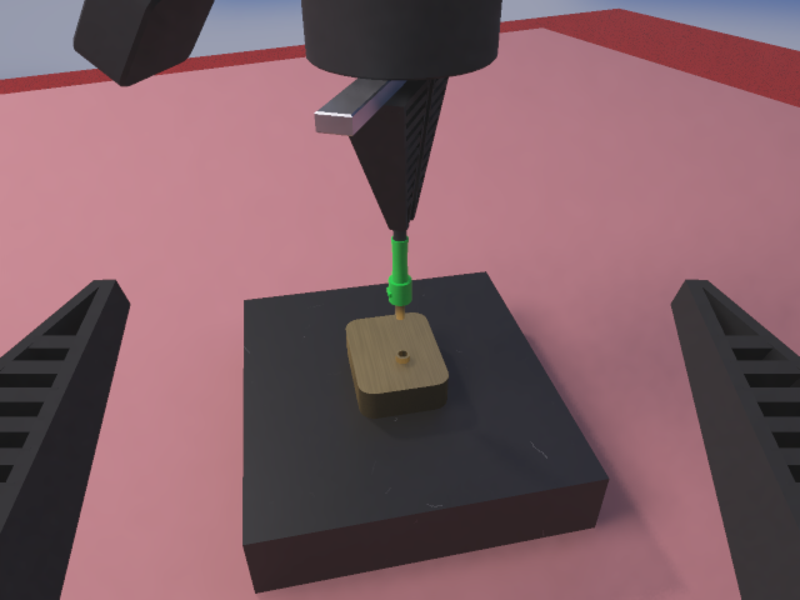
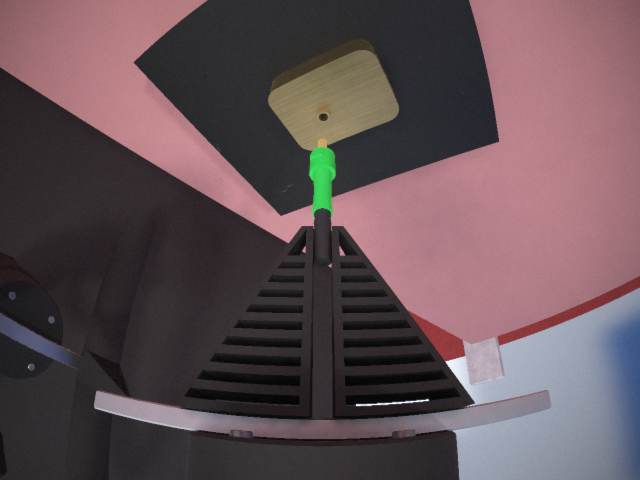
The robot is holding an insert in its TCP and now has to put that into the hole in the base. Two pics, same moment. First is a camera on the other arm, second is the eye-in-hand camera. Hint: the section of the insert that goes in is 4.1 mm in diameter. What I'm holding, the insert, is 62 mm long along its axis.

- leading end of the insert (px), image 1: (400, 317)
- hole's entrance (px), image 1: (402, 353)
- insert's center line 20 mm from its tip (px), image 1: (400, 281)
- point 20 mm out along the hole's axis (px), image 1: (402, 321)
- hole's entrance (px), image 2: (323, 117)
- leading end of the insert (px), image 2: (322, 142)
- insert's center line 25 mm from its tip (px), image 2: (322, 180)
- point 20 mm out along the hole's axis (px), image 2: (323, 140)
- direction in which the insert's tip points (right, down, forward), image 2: [0.00, -0.81, 0.59]
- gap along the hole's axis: 22 mm
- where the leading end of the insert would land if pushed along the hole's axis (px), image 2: (322, 115)
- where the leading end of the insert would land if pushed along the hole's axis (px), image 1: (400, 354)
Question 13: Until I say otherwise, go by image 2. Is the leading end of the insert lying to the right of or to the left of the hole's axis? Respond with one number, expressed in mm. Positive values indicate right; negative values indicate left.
0
